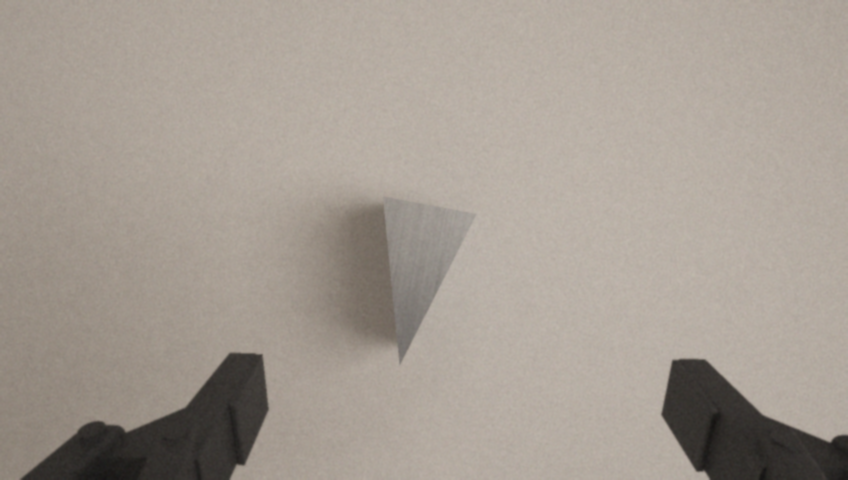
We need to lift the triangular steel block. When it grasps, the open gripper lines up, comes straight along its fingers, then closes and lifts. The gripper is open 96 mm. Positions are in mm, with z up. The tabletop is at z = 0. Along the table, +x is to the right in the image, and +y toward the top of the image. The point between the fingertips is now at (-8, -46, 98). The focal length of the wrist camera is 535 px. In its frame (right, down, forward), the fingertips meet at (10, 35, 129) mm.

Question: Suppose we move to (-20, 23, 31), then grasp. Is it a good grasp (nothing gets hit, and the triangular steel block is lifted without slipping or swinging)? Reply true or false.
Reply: false
